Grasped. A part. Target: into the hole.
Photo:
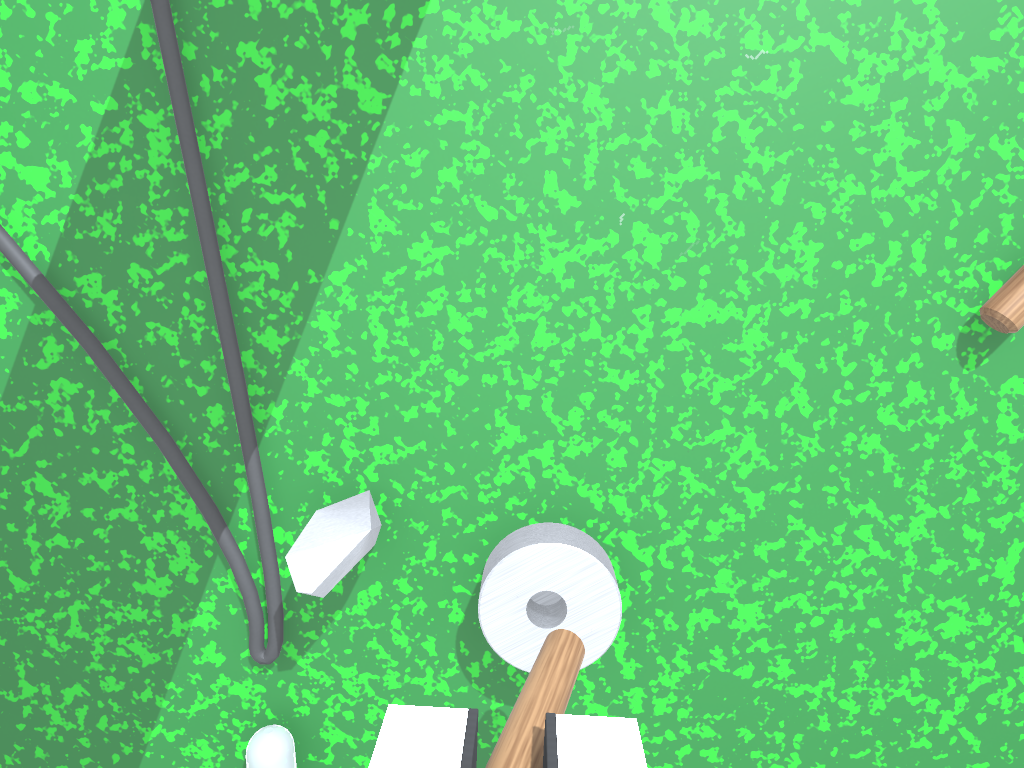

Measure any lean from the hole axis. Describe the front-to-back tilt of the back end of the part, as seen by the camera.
Leaning toward the camera
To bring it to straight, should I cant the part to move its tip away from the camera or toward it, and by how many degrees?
Tip toward the camera, 2°
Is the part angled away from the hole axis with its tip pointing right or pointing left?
Right
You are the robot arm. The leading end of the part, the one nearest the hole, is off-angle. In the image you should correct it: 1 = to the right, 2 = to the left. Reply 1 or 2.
2
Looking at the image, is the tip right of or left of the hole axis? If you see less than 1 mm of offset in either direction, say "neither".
Right
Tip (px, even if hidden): (565, 645)
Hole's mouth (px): (546, 609)
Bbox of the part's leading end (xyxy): [550, 631, 580, 659]
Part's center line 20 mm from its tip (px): (542, 701)
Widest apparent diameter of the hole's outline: 41 px
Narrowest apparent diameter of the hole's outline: 38 px
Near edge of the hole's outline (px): (545, 590)
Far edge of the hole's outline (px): (547, 628)
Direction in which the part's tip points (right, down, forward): [0.30, -0.16, 0.94]
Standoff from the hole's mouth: 15.5 mm
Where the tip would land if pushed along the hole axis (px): (562, 609)
